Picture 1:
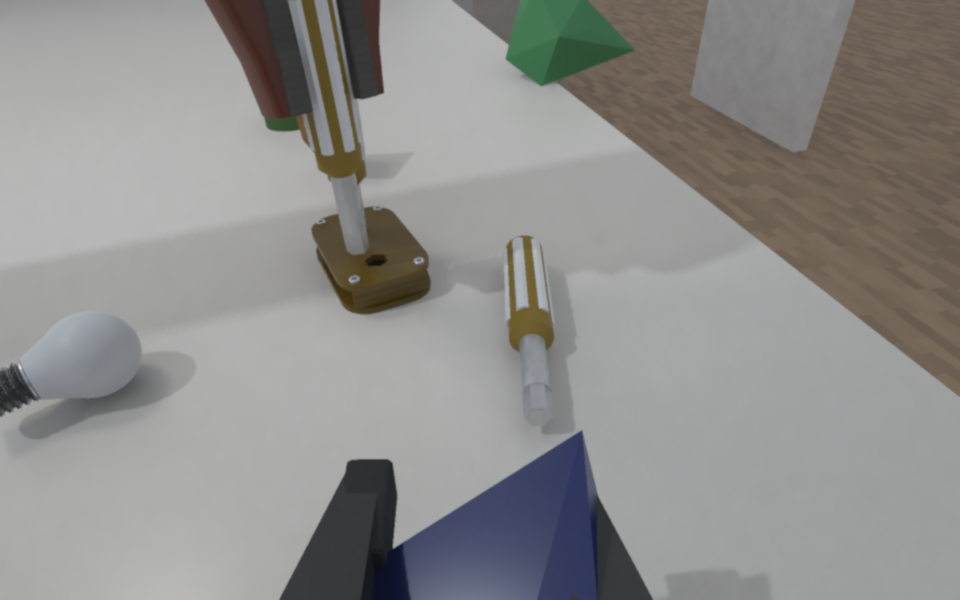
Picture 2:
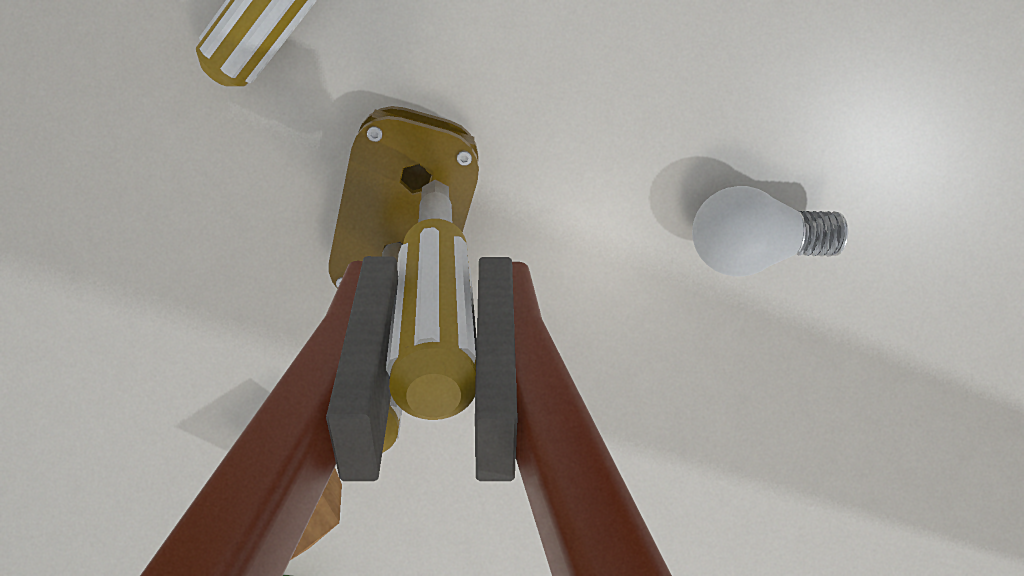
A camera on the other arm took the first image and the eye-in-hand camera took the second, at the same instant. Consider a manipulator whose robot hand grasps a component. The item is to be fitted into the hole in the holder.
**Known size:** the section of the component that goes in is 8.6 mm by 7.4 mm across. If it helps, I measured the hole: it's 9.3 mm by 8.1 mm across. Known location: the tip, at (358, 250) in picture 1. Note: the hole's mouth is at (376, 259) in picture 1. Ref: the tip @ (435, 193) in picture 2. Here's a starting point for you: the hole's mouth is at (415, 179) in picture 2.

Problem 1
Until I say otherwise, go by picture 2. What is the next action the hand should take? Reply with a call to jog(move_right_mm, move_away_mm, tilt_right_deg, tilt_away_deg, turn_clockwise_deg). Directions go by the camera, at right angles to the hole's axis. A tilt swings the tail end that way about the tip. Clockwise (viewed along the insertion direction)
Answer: jog(-6.2, -0.7, -2, 1, 16)
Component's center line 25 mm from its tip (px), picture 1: (345, 190)
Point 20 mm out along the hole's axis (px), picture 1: (369, 213)
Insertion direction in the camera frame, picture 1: [0.02, 0.80, 0.60]
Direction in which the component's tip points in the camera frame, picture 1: [0.05, 0.78, 0.63]
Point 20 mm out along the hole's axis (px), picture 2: (410, 207)
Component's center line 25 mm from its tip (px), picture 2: (435, 230)
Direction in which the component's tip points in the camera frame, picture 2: [-0.08, -0.49, 0.87]
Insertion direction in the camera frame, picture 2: [-0.04, -0.50, 0.87]
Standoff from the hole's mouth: 6.3 mm
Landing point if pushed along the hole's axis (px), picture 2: (436, 185)
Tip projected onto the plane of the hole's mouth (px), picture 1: (360, 263)
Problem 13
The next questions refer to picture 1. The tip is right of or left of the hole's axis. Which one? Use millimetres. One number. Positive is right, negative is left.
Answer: -6.1
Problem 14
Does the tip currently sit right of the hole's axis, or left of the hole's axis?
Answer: Left
